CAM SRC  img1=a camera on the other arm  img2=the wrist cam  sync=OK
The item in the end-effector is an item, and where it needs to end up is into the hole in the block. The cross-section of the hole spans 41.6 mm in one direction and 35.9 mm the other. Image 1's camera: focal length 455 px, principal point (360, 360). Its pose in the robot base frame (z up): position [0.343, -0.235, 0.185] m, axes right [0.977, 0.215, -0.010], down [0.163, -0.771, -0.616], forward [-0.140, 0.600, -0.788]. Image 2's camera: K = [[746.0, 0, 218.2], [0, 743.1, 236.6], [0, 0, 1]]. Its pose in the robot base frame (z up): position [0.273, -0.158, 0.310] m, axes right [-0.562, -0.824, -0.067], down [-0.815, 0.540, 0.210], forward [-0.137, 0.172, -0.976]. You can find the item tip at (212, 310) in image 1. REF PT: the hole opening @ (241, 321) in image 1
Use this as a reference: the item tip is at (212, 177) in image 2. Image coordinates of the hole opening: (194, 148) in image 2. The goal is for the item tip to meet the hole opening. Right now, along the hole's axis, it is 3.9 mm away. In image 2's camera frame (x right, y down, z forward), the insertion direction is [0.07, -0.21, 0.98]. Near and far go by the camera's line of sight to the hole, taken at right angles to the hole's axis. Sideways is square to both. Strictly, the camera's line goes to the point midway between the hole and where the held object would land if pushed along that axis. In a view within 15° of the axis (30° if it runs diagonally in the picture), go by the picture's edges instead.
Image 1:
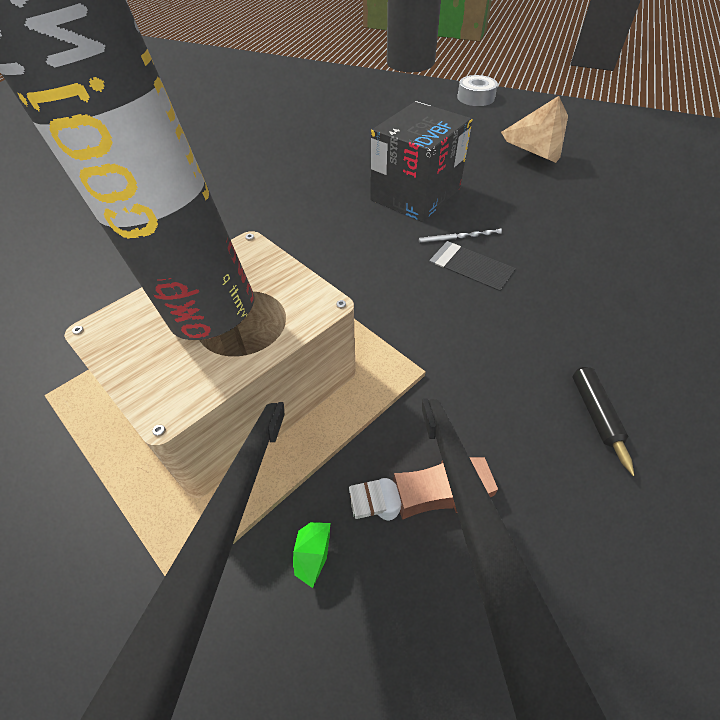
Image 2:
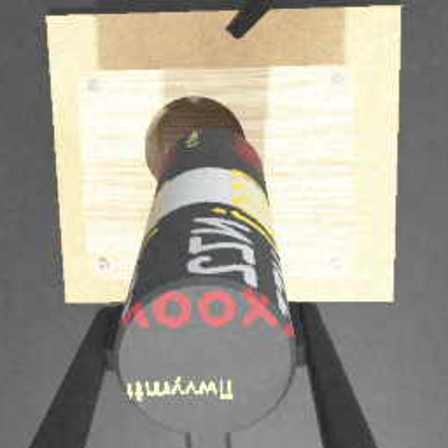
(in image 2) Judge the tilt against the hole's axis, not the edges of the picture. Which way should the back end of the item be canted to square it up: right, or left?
It should be canted left.

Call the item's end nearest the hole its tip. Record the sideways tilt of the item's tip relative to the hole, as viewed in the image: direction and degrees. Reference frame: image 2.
Left, 4°

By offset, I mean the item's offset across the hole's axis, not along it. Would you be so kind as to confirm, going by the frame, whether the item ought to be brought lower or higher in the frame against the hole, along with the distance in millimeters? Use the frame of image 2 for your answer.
Higher, 10 mm

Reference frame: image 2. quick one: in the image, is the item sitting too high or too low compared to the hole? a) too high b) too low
b

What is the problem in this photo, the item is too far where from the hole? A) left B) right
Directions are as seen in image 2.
B

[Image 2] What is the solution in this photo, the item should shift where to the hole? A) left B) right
A

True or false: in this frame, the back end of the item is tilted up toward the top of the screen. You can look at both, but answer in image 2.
False

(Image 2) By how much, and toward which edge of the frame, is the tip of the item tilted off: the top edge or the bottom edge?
9° toward the top edge
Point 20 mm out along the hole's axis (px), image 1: (230, 285)
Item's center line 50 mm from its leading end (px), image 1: (150, 195)
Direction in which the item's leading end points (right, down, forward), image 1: [0.17, 0.66, 0.73]
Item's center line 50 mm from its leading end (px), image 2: (210, 228)
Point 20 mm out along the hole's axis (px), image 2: (188, 153)
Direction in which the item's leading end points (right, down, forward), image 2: [0.00, -0.36, 0.93]
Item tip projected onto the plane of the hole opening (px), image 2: (213, 175)
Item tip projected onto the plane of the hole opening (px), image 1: (215, 317)

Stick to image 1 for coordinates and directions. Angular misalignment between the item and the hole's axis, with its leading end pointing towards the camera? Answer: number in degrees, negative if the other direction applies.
8

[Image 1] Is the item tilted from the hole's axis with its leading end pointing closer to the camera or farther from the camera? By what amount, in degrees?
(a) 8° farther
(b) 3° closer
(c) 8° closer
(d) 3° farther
c

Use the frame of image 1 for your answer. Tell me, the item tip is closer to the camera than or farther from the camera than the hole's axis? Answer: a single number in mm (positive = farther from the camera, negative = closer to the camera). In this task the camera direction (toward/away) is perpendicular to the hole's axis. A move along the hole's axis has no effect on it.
7

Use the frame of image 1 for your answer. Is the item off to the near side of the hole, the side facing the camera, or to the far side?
far
